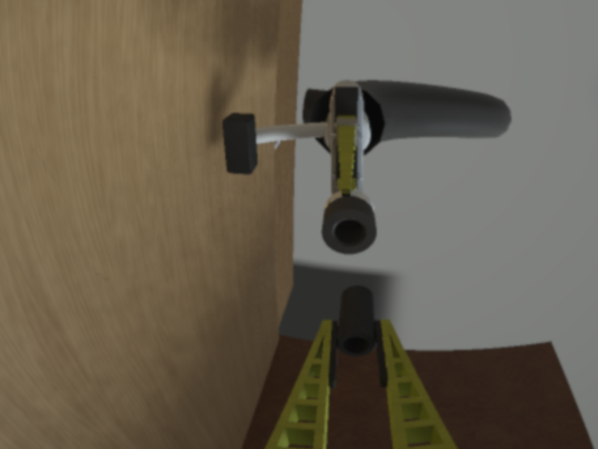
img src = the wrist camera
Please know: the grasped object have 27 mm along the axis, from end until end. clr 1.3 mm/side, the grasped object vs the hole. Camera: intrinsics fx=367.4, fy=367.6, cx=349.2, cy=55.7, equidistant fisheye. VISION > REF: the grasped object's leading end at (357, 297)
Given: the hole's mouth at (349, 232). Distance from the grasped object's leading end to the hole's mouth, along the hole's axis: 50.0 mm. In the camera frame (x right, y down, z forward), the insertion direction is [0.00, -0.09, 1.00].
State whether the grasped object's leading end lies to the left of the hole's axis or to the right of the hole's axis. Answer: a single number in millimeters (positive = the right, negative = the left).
3
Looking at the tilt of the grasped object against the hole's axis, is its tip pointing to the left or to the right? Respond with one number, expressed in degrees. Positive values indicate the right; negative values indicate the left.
2
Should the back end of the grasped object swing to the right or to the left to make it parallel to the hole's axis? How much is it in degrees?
Right, 2°
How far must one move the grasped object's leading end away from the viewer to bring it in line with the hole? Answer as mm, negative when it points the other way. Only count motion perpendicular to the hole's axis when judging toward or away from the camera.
1
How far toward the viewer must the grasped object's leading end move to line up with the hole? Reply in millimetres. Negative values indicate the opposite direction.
-1
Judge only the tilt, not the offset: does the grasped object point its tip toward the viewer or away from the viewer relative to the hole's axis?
Away
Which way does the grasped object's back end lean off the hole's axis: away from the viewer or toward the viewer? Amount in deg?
Toward, 4°
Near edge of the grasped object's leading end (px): (357, 285)
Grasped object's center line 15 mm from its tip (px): (356, 322)
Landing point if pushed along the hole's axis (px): (355, 231)
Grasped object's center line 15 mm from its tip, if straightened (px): (358, 324)
